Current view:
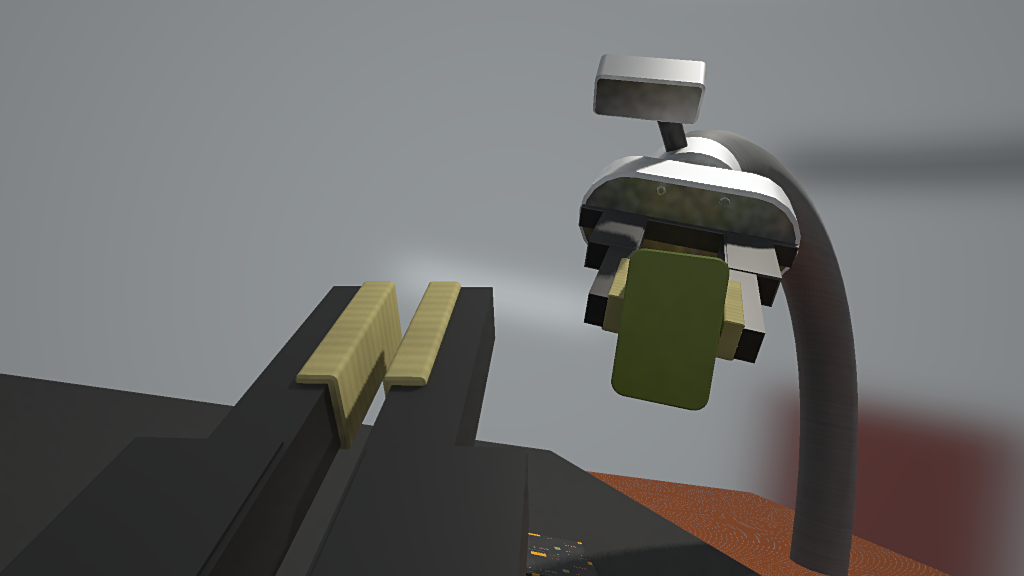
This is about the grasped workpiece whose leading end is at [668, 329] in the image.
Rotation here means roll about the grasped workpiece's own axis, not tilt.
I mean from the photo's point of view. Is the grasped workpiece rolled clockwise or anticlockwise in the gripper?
Anticlockwise
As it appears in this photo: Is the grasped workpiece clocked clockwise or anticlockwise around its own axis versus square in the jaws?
Anticlockwise
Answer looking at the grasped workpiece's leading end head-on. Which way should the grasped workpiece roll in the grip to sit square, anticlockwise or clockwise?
Clockwise
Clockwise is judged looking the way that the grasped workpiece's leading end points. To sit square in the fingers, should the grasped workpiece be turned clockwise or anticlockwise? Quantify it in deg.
4° anticlockwise
